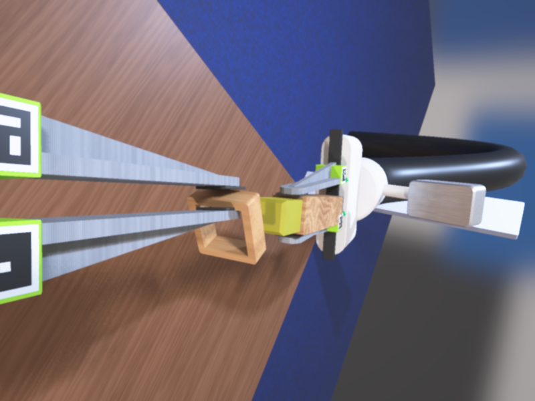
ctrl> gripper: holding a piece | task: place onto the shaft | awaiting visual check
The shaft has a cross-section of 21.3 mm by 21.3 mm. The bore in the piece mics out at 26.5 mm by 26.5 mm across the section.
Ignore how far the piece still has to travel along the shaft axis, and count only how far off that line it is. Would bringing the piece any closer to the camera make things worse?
No

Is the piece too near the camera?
No

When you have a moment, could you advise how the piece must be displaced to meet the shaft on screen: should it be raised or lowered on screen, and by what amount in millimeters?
Lowered, 0.9 mm

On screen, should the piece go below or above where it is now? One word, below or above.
below

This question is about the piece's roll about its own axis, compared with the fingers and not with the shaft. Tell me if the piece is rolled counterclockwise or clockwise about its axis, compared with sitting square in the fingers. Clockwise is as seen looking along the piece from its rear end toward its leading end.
clockwise

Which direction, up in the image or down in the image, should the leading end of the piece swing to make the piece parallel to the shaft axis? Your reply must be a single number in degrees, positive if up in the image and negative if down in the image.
-26

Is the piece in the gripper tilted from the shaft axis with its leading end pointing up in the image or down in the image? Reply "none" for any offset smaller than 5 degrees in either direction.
up

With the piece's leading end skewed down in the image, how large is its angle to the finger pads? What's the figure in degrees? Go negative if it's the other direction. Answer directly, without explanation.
-26

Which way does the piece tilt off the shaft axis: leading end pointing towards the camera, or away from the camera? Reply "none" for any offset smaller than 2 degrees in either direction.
towards

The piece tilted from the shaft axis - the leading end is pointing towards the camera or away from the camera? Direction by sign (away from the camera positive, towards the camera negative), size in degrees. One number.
-5

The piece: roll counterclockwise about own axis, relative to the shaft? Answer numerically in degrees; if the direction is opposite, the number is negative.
-1

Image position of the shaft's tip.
[267, 216]

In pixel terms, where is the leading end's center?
[233, 218]

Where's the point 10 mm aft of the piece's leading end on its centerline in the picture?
[224, 228]

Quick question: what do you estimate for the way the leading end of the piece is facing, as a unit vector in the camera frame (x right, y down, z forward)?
[0.40, -0.45, 0.80]

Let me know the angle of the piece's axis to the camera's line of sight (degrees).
44

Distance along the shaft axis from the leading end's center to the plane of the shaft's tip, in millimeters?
28.8 mm

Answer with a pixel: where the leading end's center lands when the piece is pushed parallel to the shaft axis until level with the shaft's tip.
[258, 215]
